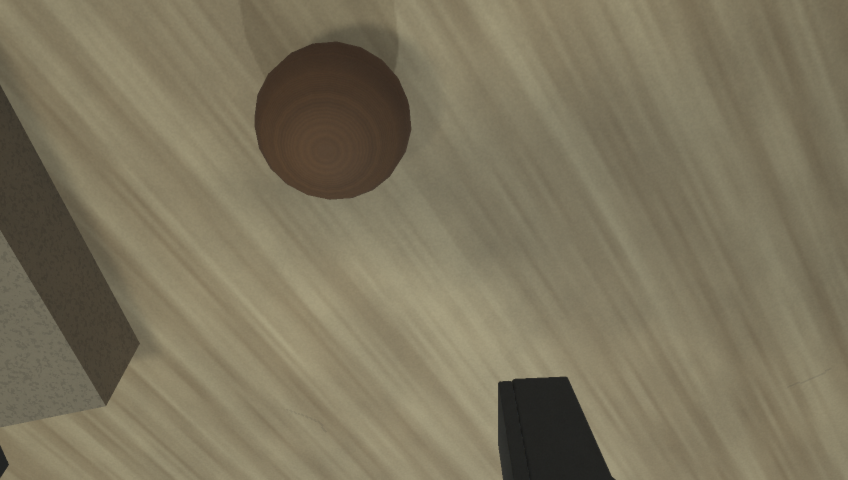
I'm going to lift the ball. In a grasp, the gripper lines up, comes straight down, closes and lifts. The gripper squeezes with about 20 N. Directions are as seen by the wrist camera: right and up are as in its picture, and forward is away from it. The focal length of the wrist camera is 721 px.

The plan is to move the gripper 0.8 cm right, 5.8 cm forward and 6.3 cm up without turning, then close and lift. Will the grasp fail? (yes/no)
no
